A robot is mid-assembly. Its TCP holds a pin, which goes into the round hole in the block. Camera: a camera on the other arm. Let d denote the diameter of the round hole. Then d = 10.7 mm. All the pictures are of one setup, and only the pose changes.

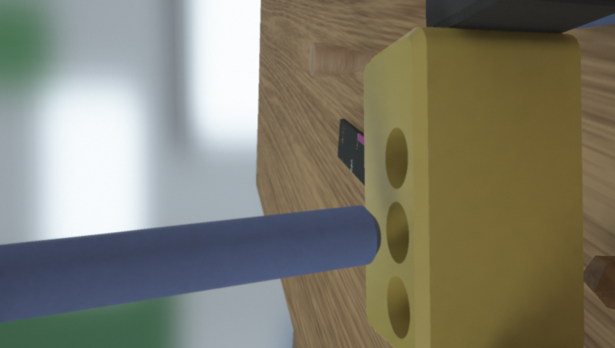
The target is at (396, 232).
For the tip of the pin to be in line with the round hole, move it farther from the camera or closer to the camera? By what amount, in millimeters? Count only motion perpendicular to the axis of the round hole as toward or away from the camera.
Closer, 0.1 mm

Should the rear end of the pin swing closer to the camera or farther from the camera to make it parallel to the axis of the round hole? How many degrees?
Farther, 9°

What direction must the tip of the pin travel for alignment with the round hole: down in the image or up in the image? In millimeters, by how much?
0.0 mm

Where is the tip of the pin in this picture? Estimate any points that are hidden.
(371, 233)

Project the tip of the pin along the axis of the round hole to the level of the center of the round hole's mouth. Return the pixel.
(396, 232)

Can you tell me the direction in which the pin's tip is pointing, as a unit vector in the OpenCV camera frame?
[0.93, -0.08, 0.36]

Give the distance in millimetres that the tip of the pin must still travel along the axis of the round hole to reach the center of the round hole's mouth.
4.6 mm

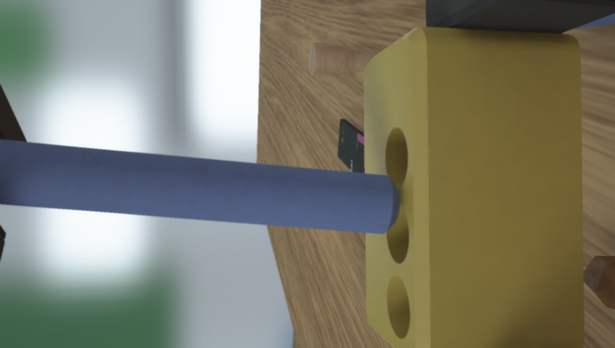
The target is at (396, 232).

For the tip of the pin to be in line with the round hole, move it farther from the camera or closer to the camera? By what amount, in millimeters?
Farther, 0.6 mm

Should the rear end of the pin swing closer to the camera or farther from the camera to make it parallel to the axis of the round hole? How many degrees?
Closer, 4°

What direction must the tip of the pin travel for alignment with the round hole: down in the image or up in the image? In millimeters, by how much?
Down, 4.7 mm

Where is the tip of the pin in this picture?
(393, 205)

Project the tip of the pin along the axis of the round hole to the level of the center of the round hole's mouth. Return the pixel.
(397, 205)

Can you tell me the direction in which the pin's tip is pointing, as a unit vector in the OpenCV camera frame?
[0.99, 0.09, 0.13]

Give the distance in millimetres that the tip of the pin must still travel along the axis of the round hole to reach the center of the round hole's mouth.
0.6 mm

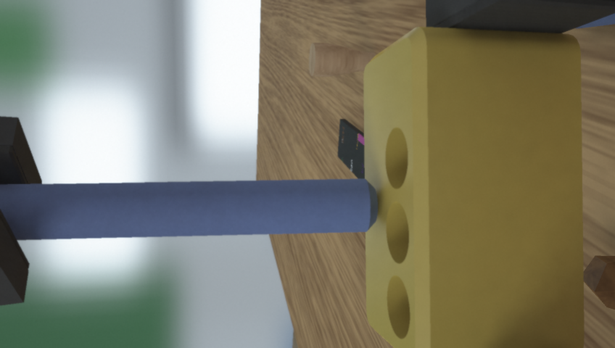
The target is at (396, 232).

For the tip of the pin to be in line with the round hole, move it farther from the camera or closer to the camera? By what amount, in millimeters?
Closer, 9.3 mm

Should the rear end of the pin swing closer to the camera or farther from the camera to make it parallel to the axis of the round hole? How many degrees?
Closer, 7°

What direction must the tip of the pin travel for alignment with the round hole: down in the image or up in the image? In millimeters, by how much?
Down, 5.1 mm

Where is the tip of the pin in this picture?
(374, 205)

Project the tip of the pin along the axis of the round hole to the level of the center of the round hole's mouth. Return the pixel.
(378, 204)

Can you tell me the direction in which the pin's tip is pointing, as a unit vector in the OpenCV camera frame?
[1.00, -0.01, 0.08]

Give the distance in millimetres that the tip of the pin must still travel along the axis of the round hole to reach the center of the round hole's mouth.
0.8 mm

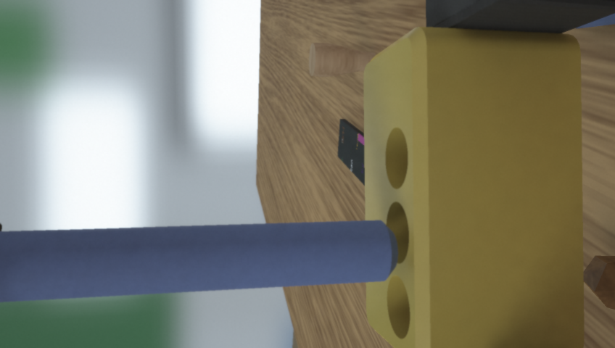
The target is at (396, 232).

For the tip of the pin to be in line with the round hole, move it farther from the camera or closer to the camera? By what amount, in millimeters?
Farther, 1.8 mm

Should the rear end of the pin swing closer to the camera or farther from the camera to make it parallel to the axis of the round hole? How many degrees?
0°

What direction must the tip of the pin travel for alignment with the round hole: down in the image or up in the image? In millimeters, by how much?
Up, 2.9 mm

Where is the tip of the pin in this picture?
(390, 250)

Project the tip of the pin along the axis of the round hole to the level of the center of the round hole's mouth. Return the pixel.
(401, 249)

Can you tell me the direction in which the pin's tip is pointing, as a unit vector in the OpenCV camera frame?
[0.98, -0.01, 0.20]

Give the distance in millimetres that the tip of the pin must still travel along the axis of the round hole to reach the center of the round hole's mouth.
2.0 mm

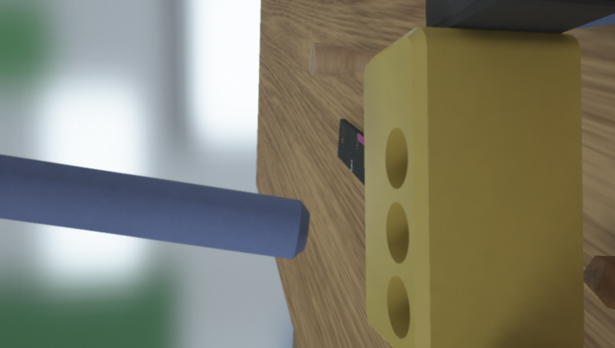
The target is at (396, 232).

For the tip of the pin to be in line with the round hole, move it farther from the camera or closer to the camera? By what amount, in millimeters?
Closer, 1.9 mm

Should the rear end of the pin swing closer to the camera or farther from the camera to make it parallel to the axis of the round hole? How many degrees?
Closer, 4°

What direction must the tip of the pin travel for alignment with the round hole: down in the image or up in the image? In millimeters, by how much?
Down, 0.8 mm

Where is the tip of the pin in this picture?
(306, 230)

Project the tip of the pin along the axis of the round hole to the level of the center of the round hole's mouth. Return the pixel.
(392, 227)

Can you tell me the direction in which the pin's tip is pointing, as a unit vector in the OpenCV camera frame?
[0.98, 0.16, 0.10]

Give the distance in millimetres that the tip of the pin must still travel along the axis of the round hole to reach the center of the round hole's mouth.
15.7 mm

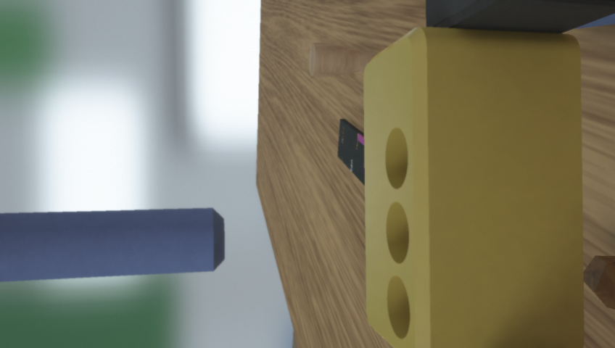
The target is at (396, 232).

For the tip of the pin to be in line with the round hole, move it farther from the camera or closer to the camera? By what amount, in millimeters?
0.0 mm

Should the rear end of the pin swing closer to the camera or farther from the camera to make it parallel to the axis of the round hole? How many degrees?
0°

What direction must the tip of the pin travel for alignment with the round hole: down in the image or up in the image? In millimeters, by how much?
0.0 mm

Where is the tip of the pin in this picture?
(224, 238)

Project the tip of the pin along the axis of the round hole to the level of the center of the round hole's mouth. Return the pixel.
(396, 232)

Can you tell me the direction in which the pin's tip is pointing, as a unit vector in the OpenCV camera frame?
[0.98, -0.01, 0.20]

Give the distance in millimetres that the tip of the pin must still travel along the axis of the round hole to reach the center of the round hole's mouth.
29.7 mm

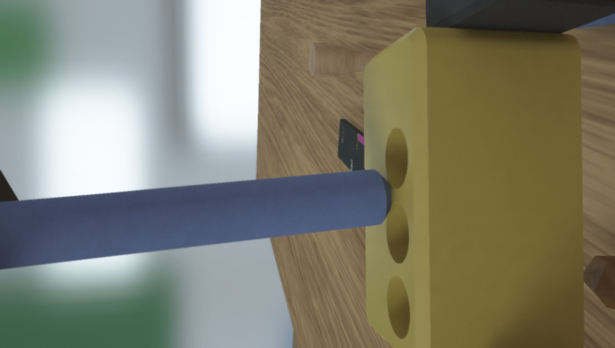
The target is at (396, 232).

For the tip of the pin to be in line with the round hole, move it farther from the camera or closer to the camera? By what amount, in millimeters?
Closer, 4.4 mm

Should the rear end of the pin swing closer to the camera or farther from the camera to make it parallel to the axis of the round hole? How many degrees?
Farther, 3°

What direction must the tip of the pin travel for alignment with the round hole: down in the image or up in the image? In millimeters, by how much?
Down, 6.5 mm

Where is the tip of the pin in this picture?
(384, 196)

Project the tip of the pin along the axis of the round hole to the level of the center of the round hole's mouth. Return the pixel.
(386, 196)

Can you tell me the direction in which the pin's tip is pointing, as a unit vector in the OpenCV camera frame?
[0.96, -0.08, 0.25]

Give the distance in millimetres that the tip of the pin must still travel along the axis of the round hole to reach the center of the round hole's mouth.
0.5 mm

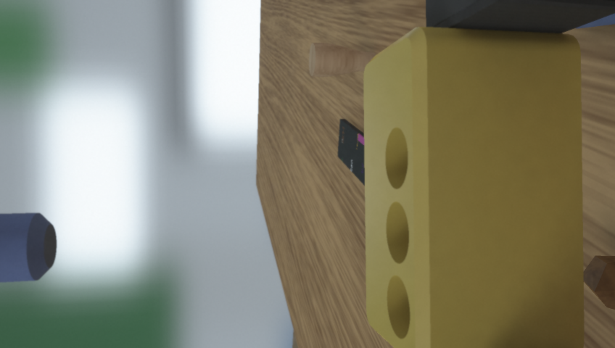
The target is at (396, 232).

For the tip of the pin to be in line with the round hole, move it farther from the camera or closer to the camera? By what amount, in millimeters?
0.0 mm

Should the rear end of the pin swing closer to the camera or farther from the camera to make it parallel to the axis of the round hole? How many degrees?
0°

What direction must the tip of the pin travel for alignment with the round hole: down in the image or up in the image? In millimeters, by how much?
Up, 0.1 mm

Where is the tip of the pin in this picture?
(50, 245)

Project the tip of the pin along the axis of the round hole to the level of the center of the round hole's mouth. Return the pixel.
(397, 232)

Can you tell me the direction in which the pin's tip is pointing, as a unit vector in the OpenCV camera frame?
[0.98, -0.01, 0.20]

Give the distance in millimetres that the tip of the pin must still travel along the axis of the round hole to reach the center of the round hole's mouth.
55.7 mm
